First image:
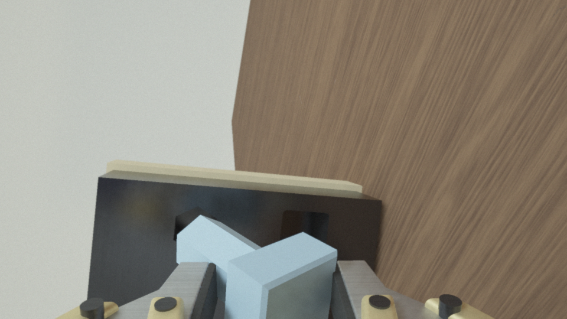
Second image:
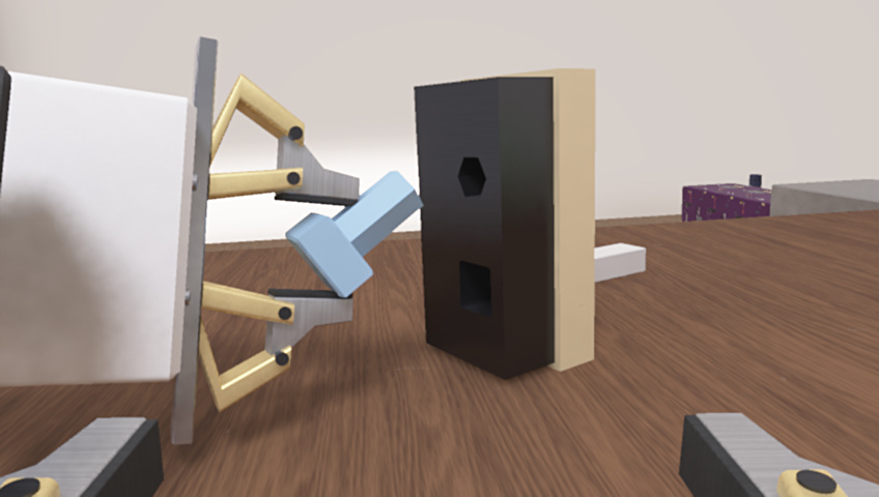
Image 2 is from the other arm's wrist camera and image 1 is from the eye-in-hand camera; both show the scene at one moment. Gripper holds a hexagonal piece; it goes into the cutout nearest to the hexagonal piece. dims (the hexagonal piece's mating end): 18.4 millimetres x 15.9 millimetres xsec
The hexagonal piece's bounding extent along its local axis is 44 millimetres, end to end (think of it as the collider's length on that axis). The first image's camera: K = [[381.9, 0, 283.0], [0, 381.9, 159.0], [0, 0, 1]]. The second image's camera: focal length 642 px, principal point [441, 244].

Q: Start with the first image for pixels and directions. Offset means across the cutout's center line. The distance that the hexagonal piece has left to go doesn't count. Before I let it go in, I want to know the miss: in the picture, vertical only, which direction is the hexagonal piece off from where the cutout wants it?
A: Up
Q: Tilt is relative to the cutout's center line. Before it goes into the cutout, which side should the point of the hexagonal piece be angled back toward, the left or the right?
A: It should be angled back toward the right.
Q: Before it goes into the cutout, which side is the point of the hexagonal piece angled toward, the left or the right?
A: It's angled toward the left.
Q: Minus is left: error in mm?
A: 1.2 mm
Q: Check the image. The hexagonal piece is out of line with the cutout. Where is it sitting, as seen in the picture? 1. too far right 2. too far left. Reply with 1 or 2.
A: 1
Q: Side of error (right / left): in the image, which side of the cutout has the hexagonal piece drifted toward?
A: Right
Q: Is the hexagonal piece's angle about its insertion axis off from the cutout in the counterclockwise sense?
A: Yes.
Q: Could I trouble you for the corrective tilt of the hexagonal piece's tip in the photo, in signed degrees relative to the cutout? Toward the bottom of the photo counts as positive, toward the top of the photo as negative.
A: +12°
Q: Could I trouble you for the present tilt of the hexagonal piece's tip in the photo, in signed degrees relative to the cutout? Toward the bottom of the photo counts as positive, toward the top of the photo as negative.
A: -12°
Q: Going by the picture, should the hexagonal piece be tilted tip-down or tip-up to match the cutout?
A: tip-down
